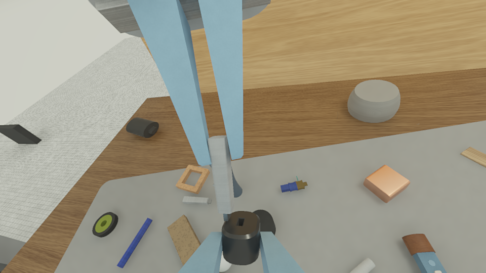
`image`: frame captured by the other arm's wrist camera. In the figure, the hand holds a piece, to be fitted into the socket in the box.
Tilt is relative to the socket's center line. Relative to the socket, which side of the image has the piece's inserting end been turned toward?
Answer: Right
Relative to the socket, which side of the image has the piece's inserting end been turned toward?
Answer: Right
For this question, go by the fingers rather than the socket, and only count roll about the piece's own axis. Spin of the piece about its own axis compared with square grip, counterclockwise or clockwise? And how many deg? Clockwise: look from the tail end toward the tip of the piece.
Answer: Hard to tell from this view: somewhere between 27.0° clockwise and 9.0° counterclockwise. I'd look again from closer, or from another side.
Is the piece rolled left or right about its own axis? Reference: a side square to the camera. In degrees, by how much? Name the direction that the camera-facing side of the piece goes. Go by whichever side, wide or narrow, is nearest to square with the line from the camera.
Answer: Unclear from this view: probably between 41.0° left and 5.0° left. I'd look again from closer, or from another side.
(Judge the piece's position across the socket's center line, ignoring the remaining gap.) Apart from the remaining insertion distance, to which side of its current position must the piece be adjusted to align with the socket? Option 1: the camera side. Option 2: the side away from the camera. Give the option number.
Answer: 1
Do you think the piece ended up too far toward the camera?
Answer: No
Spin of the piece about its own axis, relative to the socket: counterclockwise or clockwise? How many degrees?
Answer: Can't tell exactly from this view: somewhere between 16.0° clockwise and 20.0° counterclockwise. I'd look again from closer, or from another side.
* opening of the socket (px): (240, 221)
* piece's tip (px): (227, 218)
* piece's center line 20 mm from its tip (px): (223, 185)
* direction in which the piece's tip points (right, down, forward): [0.09, 0.99, 0.14]
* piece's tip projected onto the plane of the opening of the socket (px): (227, 219)
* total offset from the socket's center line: 7.8 mm
